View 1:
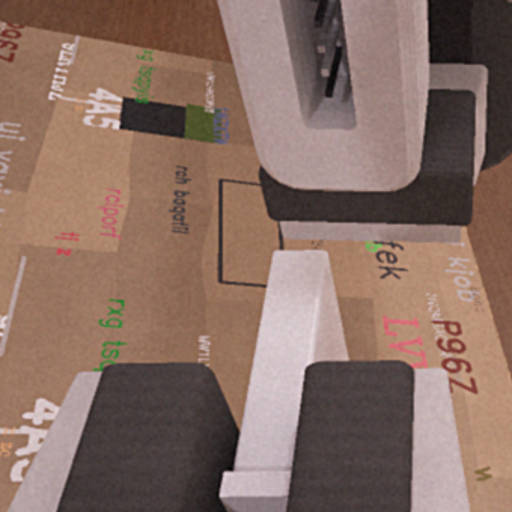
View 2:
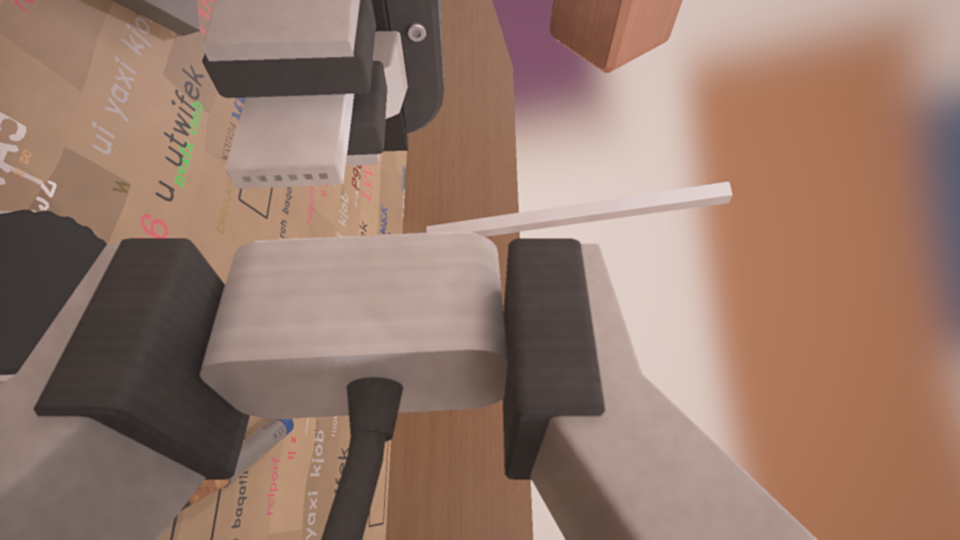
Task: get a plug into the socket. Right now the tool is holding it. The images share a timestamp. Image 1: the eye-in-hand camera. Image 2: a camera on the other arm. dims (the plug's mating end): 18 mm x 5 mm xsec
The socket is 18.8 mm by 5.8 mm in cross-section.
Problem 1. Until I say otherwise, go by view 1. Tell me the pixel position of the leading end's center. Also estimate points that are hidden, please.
[315, 314]

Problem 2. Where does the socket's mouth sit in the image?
[317, 45]

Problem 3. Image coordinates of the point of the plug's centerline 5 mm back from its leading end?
[310, 353]

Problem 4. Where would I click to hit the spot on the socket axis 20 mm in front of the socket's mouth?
[282, 176]

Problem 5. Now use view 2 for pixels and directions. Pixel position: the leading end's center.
[285, 177]

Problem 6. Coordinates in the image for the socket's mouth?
[383, 270]

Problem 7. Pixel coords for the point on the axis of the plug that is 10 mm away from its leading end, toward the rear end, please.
[293, 135]

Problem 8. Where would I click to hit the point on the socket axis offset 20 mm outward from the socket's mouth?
[389, 171]

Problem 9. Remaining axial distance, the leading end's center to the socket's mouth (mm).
19.6 mm

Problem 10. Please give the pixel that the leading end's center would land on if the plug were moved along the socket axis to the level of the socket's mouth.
[262, 275]

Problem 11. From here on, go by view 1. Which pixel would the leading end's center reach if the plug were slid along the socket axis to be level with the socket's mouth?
[340, 188]

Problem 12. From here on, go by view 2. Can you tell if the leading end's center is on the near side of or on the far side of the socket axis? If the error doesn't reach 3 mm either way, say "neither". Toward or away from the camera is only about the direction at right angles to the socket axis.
Far side

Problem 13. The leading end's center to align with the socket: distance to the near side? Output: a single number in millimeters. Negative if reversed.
5.6

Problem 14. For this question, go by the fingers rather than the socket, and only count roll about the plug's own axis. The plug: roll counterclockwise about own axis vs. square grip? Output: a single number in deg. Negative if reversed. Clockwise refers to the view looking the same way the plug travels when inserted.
0

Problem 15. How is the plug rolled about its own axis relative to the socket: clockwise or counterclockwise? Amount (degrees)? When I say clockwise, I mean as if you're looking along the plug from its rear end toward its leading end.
0°

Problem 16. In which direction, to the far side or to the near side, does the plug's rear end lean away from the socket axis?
Near side

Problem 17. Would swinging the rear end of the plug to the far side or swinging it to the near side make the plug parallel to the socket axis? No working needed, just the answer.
Far side

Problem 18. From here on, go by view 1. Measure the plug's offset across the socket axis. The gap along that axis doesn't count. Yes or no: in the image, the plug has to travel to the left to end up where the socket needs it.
Yes

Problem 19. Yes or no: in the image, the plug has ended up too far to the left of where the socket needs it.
No
